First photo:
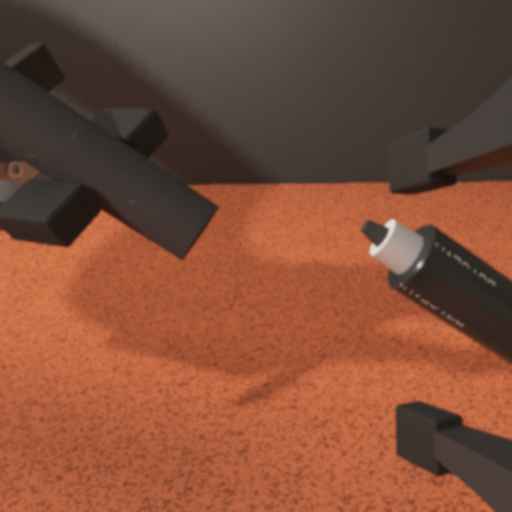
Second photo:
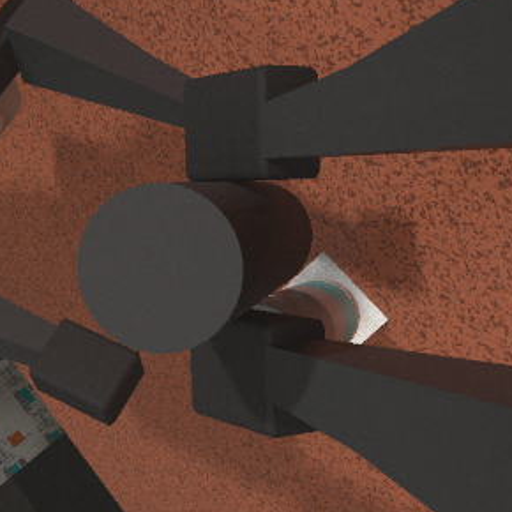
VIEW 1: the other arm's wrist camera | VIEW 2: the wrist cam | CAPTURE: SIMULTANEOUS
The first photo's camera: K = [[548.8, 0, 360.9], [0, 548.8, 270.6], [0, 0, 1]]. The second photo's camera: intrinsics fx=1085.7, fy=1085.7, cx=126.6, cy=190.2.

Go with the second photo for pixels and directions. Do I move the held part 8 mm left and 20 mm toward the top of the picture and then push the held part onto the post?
No. That move goes the wrong way. Tilt the held part's back end 3° toward the top of the picture, pivoting on its leading end. Shift the held part 8 mm left and 20 mm toward the bottom of the picture. Then push it straight on.

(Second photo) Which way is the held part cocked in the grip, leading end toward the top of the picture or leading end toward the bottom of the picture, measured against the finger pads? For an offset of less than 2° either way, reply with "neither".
neither

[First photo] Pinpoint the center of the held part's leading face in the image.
[201, 233]

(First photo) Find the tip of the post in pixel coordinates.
[364, 225]

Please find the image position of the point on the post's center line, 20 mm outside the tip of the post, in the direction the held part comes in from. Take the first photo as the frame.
[291, 176]

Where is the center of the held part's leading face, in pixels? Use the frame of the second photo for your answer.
[257, 235]

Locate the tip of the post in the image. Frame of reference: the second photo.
[239, 365]

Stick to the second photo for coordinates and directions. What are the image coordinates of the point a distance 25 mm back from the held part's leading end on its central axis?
[219, 248]

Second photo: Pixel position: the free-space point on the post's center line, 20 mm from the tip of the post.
[211, 383]

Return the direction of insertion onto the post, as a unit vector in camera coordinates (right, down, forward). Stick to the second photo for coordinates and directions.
[0.29, 0.04, 0.96]

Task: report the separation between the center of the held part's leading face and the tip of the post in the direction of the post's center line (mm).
30

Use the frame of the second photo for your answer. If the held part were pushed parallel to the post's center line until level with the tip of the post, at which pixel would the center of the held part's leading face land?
[291, 235]

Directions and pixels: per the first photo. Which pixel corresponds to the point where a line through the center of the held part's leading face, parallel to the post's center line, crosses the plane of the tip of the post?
[320, 305]
